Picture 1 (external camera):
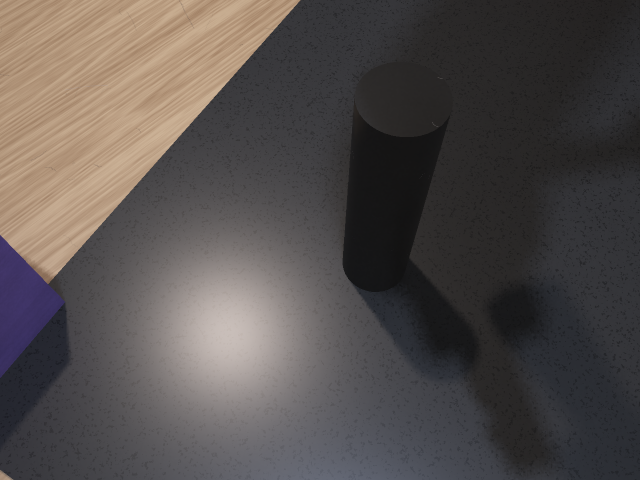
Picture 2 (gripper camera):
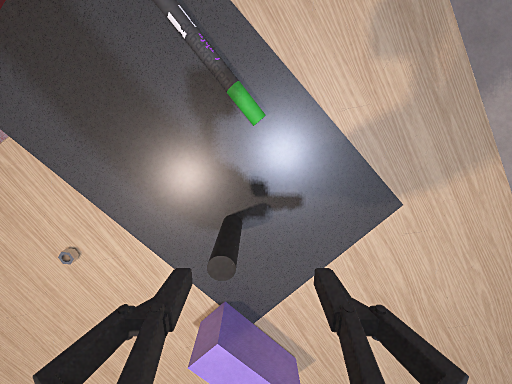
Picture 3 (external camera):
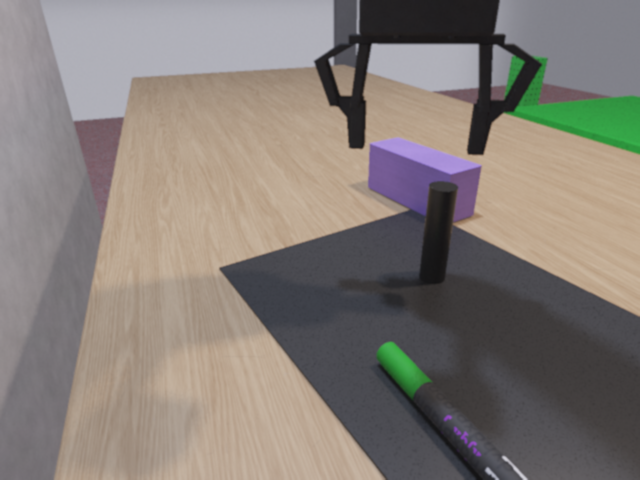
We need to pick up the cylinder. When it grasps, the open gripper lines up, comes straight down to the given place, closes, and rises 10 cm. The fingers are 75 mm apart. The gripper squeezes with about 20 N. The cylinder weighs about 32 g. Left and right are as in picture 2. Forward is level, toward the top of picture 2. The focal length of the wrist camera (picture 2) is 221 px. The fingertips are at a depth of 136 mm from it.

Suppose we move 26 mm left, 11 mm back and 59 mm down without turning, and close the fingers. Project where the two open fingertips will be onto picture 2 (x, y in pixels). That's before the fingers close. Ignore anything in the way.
(181, 245) and (266, 245)

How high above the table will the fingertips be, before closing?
62 mm

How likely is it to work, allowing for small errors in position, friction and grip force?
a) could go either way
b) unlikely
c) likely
c

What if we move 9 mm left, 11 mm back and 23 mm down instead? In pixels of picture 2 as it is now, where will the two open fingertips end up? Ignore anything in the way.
(189, 269) and (292, 269)

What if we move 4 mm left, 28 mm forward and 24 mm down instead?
(192, 219) and (301, 219)

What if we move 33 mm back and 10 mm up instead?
(191, 333) and (314, 333)

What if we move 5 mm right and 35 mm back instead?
(204, 322) and (318, 322)

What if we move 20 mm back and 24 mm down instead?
(203, 279) and (303, 279)

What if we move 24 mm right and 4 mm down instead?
(231, 272) and (349, 272)

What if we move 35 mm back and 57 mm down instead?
(212, 269) and (294, 269)
